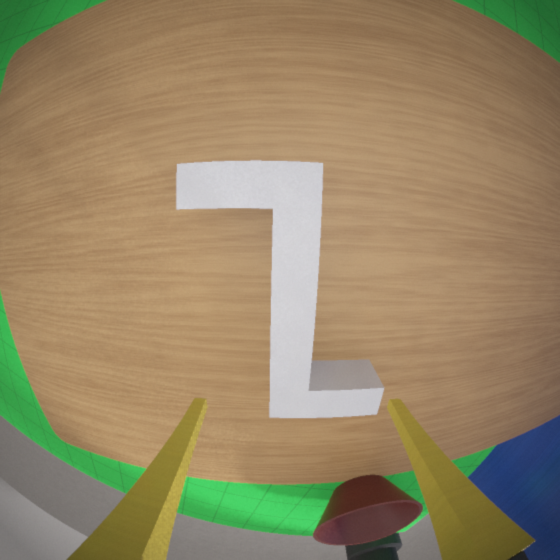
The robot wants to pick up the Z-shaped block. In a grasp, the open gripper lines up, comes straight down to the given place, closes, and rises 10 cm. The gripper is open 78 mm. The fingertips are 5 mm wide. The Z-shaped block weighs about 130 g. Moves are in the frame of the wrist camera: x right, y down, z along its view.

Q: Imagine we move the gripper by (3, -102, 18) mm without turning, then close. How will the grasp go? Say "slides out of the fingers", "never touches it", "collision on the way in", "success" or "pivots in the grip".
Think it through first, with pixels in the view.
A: Open fingertips: (221, 174) and (380, 181)
Their height above the table: 18 mm
Way in: a finger hits the Z-shaped block at (205, 175).
Answer: collision on the way in

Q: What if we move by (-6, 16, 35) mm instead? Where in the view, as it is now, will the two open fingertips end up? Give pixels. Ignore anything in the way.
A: (214, 400) and (352, 402)

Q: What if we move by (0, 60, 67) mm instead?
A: (237, 435) and (345, 436)

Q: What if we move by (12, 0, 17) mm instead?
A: (239, 389) and (397, 386)

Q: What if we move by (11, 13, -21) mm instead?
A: (226, 456) and (426, 446)

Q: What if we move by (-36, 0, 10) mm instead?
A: (143, 385) and (305, 399)

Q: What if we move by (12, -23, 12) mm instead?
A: (236, 344) and (405, 344)
